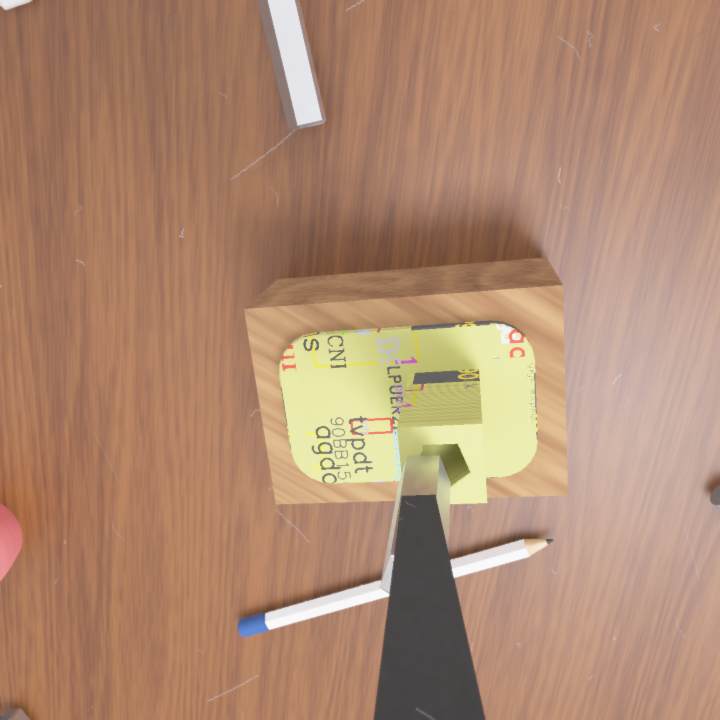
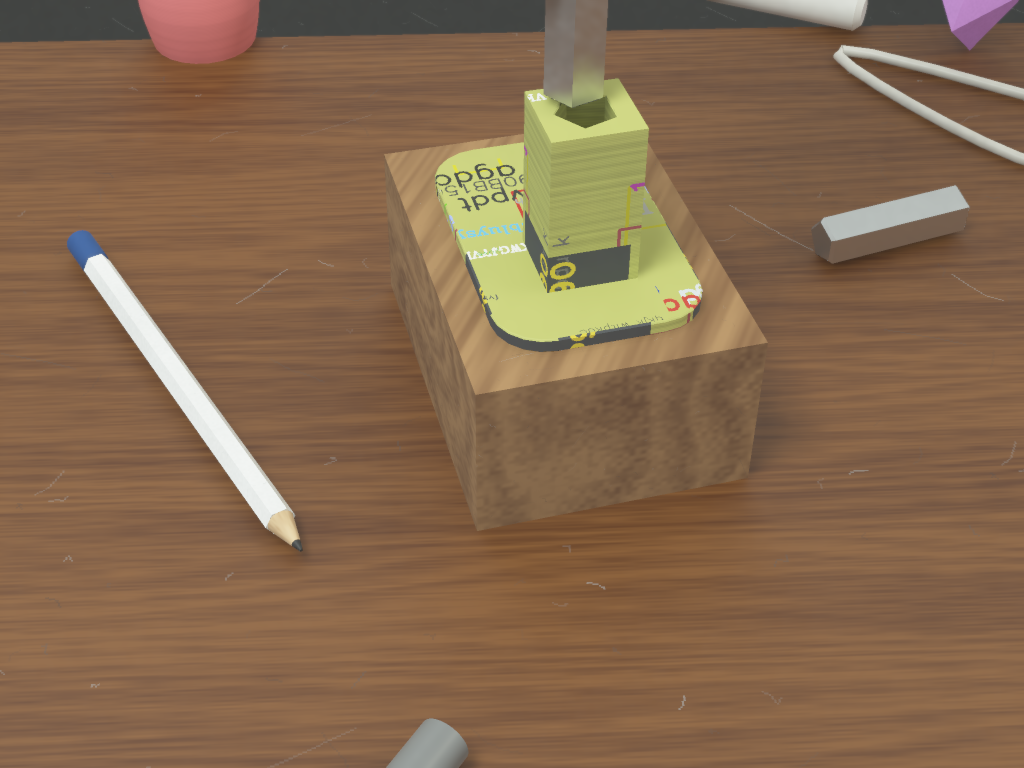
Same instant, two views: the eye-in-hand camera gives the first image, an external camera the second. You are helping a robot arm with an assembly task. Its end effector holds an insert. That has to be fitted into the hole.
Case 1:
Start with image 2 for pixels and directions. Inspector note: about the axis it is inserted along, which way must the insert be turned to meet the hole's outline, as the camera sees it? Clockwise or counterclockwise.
counterclockwise

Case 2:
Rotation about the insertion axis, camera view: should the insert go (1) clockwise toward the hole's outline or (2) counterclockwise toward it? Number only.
2

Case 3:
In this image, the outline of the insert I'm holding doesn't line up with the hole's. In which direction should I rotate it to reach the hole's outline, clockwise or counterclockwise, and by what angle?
Counterclockwise, 2°.

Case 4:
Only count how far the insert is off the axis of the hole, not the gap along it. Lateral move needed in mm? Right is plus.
2.6 mm

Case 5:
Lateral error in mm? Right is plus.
-2.6 mm

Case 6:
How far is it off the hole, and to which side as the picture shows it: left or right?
2.6 mm to the left

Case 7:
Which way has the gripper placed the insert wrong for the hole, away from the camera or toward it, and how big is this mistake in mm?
Away from the camera, 3.7 mm.

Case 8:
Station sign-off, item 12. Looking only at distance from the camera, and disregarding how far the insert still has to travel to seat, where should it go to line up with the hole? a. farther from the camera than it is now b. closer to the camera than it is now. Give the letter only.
b
